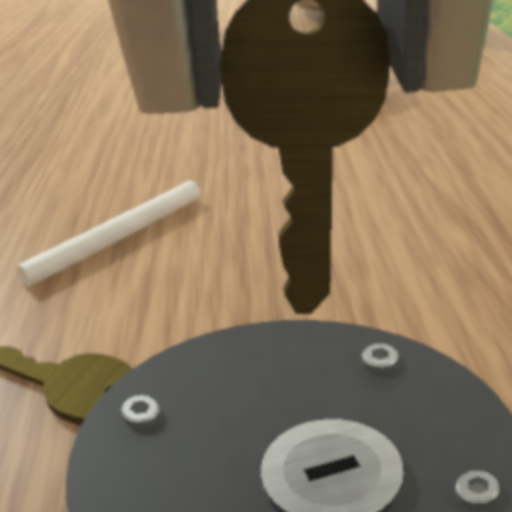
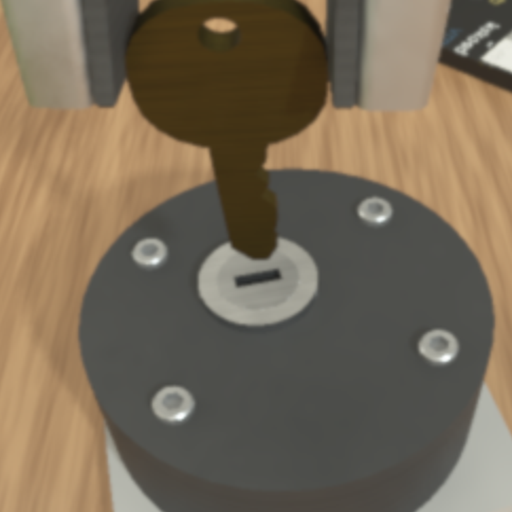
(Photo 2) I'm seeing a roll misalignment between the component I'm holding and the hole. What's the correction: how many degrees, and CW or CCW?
13° CCW

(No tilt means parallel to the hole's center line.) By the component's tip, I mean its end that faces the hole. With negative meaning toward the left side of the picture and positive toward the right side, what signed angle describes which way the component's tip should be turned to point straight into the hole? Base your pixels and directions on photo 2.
-3°

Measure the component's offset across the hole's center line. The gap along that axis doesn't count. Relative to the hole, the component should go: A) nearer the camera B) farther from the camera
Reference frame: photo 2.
B

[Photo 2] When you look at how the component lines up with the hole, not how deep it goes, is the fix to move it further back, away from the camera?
Yes

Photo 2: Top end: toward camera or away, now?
toward

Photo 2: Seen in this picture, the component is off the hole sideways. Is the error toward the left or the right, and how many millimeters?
Toward the right, 0.7 mm

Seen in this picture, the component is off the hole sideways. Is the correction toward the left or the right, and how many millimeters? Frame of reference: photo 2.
Toward the left, 0.7 mm
